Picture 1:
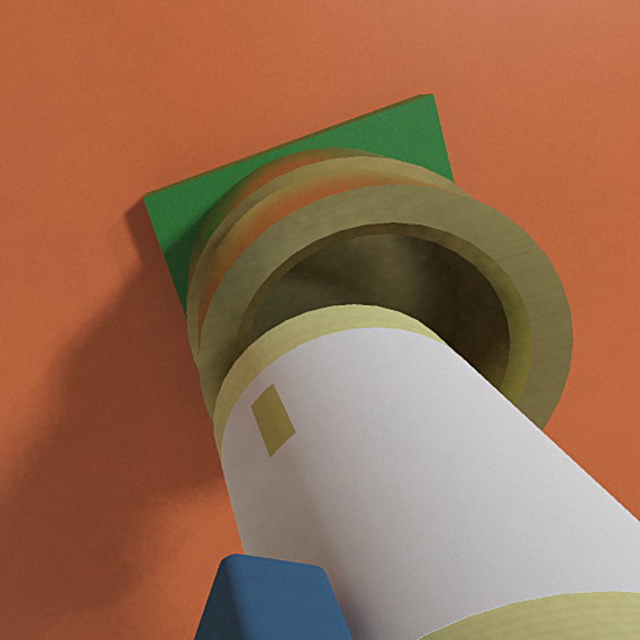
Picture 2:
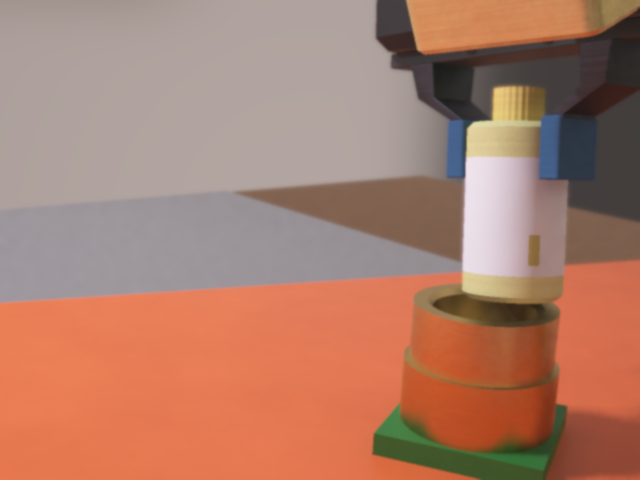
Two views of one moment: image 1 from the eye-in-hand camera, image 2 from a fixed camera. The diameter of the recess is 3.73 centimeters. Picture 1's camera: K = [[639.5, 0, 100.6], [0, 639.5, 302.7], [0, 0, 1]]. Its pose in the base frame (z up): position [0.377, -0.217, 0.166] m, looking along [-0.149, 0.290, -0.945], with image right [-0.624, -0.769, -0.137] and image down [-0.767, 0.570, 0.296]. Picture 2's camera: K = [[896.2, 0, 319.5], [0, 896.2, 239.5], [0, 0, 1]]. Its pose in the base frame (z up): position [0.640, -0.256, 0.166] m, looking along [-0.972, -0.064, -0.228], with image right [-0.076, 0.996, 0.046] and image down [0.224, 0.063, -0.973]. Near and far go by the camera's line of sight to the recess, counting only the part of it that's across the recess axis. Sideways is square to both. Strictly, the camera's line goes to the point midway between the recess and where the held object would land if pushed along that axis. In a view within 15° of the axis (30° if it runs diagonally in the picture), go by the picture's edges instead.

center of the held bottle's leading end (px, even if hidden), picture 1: (331, 409)
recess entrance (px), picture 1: (377, 362)
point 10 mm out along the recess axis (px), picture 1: (397, 392)
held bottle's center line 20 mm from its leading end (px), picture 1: (386, 502)
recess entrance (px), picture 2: (485, 303)
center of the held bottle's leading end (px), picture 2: (511, 297)
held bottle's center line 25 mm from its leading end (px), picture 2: (514, 227)
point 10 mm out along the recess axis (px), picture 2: (488, 276)
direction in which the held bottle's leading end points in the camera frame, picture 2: [-0.02, 1.00, 0.07]
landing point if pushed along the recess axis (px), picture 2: (511, 304)
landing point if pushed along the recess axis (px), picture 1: (327, 401)
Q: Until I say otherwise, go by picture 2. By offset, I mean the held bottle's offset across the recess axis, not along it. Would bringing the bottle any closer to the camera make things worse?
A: No
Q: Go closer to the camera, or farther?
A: Closer.
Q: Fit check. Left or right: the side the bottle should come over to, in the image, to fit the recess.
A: Left
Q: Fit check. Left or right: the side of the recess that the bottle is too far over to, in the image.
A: Right
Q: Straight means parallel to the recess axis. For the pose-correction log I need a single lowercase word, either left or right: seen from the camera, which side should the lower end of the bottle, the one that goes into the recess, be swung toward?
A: left
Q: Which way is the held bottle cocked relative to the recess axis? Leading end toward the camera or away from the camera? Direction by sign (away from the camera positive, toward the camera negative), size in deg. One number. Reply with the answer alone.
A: -9
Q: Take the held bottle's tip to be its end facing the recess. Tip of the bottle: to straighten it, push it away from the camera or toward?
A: Away
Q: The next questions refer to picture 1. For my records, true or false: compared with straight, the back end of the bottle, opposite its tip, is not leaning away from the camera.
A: False
